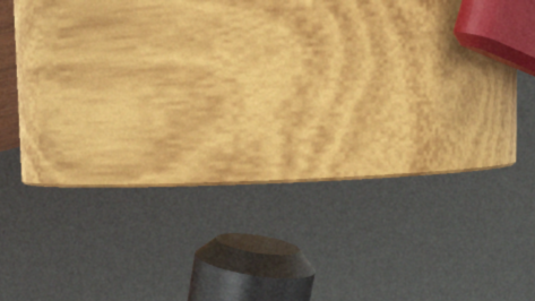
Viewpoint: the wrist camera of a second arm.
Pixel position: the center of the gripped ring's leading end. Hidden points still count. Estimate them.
[261, 172]
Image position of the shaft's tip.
[257, 243]
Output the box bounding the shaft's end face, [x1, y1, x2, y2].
[216, 233, 299, 254]
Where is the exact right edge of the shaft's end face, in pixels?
[299, 250]
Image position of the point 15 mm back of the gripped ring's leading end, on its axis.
[258, 27]
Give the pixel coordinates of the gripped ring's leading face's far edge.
[267, 164]
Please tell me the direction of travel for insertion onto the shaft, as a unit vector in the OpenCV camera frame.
[-0.11, 0.95, 0.29]
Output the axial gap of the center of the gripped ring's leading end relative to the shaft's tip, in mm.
7.7 mm
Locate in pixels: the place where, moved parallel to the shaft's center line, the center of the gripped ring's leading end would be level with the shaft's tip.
[249, 242]
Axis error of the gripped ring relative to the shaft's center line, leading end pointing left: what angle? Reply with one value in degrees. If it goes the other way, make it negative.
-11
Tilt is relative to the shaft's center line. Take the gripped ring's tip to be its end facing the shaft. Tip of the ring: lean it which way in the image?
Left
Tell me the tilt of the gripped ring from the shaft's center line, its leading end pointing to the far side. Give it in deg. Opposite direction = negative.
-7
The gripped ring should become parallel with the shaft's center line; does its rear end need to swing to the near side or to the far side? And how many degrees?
near side, 7 degrees
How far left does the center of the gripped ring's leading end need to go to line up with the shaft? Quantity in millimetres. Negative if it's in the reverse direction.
-0.9
